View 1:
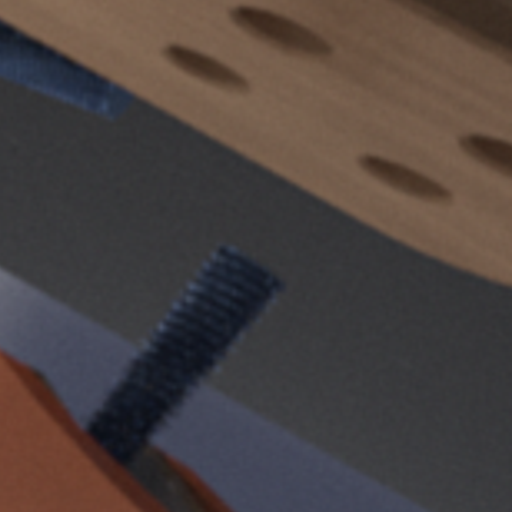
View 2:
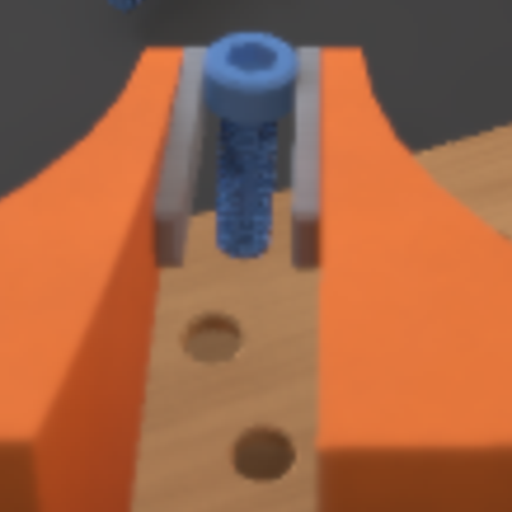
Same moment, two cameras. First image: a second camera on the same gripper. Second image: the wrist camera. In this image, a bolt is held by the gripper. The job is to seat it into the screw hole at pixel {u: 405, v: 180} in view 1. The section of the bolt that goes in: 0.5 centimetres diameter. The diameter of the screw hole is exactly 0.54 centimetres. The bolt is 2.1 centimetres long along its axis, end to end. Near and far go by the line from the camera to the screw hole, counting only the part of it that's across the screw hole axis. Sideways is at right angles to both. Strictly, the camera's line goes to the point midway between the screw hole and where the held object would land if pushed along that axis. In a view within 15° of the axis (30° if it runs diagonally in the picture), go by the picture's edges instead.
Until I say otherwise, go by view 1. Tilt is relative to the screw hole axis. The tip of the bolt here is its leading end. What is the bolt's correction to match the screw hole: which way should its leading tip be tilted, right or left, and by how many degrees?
Left, 6 degrees
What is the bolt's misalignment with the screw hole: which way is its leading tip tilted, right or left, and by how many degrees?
Right, 6 degrees
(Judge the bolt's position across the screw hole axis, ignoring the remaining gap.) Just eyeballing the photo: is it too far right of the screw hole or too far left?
It's too far left.
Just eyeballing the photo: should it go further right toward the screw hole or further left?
It should go further right.
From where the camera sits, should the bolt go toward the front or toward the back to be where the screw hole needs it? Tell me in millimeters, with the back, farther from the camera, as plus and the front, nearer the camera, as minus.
-1.6 mm
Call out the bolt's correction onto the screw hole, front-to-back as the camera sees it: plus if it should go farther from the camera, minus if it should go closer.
-1.6 mm
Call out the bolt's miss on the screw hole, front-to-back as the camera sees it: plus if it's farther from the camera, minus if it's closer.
+1.6 mm
